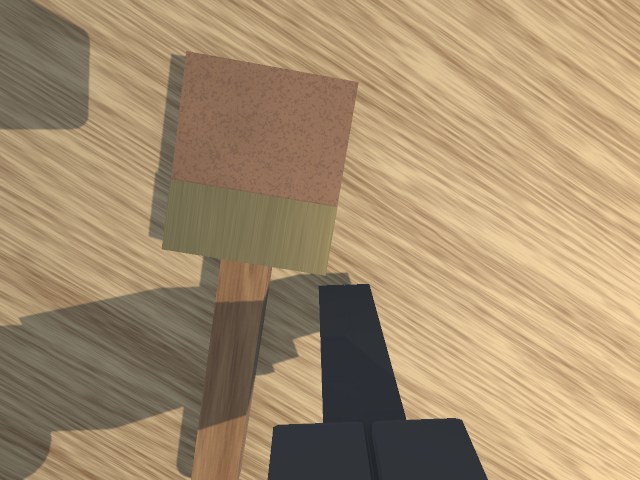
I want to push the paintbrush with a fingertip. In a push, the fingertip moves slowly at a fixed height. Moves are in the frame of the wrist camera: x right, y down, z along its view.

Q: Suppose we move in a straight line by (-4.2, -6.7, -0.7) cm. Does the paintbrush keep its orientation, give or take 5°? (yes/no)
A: no
